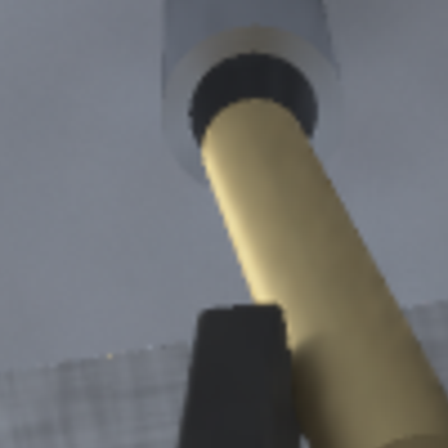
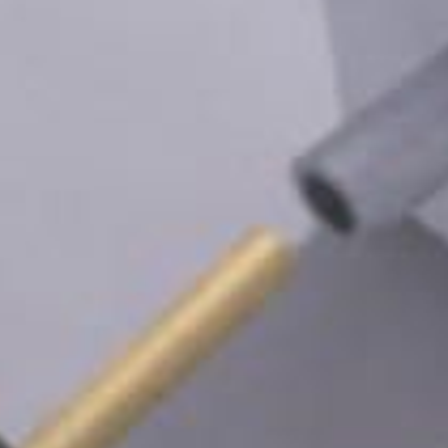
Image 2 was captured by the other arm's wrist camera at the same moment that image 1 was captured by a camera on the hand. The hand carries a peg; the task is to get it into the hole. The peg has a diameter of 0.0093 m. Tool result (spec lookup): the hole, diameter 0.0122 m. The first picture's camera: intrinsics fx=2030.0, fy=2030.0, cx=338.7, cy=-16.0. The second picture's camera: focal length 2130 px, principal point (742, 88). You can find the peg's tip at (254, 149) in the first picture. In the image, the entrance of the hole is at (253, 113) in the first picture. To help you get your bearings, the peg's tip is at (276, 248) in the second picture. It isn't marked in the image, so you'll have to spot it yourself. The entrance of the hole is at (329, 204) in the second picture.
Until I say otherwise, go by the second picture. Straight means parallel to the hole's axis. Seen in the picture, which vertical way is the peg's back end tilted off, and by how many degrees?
Down, 6°

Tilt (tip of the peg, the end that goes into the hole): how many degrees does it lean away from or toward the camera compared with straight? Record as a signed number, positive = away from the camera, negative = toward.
-3°

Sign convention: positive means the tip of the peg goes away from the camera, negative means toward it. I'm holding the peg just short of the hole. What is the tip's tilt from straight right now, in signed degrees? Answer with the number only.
-3
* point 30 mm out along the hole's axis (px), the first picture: (266, 243)
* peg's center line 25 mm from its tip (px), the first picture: (297, 245)
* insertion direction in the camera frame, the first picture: [-0.07, -0.29, 0.95]
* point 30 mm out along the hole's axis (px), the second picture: (173, 322)
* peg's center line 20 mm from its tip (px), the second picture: (178, 341)
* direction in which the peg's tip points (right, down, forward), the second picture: [0.60, -0.64, 0.48]
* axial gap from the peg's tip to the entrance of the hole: 11.2 mm
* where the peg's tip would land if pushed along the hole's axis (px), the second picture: (332, 205)
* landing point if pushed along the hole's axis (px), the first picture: (249, 106)

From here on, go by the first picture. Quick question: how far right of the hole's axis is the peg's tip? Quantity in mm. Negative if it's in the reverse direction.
-0.3
